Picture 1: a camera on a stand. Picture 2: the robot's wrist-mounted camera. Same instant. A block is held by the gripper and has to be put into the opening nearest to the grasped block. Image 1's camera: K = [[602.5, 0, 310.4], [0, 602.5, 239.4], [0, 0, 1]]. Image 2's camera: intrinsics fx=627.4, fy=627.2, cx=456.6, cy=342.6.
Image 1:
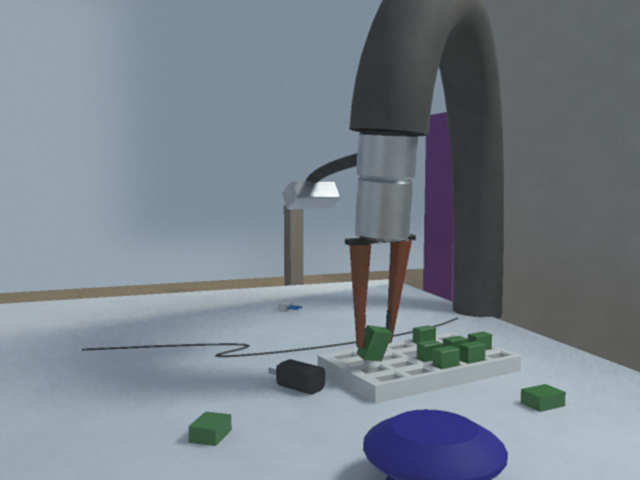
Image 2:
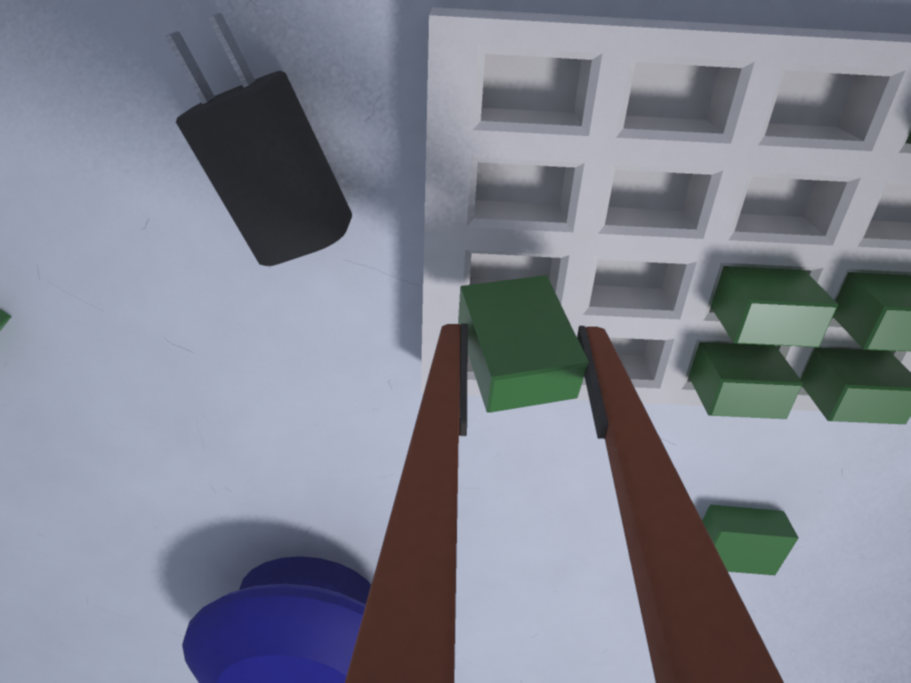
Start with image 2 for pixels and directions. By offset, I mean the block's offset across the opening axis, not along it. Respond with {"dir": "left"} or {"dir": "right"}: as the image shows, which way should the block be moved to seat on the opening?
{"dir": "right"}

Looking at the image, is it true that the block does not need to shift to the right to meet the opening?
No

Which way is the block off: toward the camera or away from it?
Toward the camera, 2 mm.

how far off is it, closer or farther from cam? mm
closer, 2 mm

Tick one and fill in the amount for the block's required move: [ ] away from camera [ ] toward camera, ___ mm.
Away from camera, 2 mm

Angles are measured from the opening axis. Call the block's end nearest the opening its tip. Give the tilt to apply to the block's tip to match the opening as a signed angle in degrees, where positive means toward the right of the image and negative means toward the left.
+11.3°

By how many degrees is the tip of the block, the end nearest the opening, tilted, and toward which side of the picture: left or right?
11.3° to the left

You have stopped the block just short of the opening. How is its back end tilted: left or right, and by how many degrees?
Right, 11.3°

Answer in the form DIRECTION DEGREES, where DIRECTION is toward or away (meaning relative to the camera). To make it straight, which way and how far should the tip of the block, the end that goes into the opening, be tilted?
away 16.5

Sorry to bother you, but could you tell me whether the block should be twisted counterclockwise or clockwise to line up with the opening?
Clockwise

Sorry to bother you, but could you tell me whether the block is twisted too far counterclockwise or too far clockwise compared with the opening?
Counterclockwise
